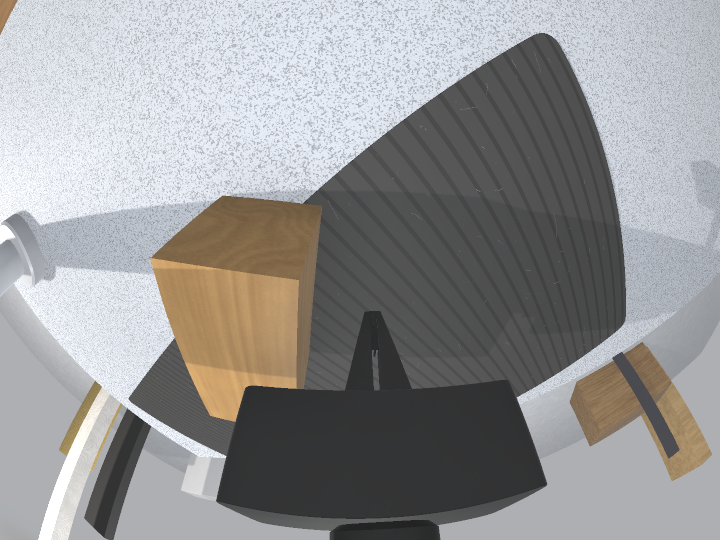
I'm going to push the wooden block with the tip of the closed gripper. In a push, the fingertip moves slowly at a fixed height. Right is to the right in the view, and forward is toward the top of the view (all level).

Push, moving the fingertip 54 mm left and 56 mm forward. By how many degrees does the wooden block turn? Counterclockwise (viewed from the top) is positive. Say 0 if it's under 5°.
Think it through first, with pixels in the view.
The push goes from (372, 314) to (276, 238).
In the view, it goes mostly left.
The center of mass is at (255, 323). Projected to the push's height, it's at (264, 300).
The push's line passes above the center of mass.
Pushing left, above the center of mass, turns it counterclockwise.
Answer: 28

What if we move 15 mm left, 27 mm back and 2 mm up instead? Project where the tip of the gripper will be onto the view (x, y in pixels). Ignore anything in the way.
(350, 344)
